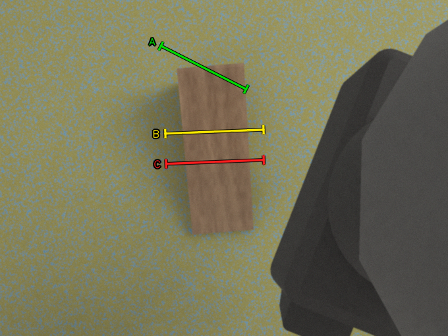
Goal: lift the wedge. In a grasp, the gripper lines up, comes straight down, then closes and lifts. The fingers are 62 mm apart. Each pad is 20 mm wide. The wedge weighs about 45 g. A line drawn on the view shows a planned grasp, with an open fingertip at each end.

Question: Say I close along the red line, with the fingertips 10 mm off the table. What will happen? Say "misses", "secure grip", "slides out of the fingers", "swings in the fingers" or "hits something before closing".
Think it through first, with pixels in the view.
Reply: Open fingertips: [166, 163] and [263, 159]
Way in: clear.
The fingers overlap it by 11 mm from their tips.
Width at the pads: 39 mm
Once gripped, the pads press on it head-on.
Weight: about 45 g
Center of mass: [214, 131], 18 mm horizontally from the middle of where it's gripped
The pads can hold that.
Answer: secure grip
